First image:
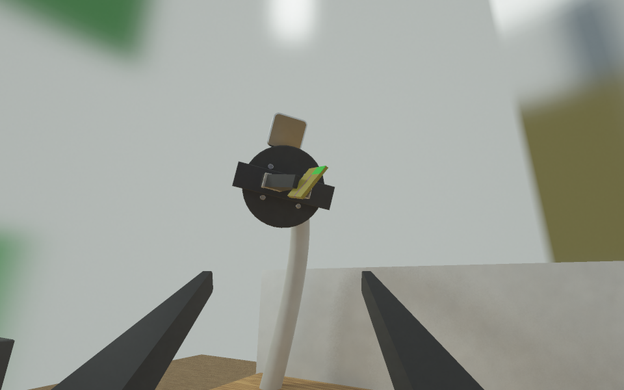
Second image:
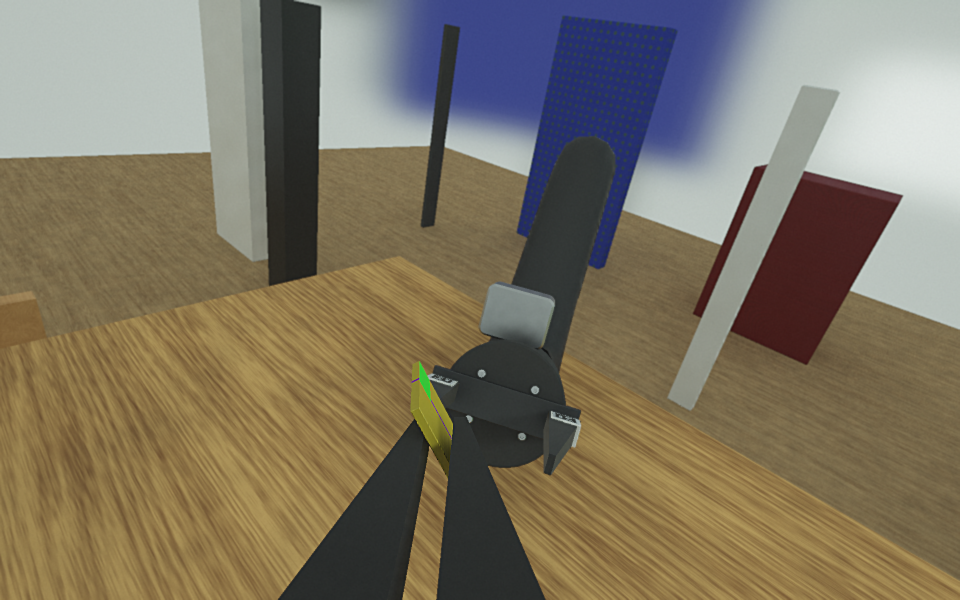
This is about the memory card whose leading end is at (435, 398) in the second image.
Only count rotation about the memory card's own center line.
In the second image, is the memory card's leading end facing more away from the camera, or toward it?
away
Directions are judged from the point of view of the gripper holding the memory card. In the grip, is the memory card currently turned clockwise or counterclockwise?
counterclockwise
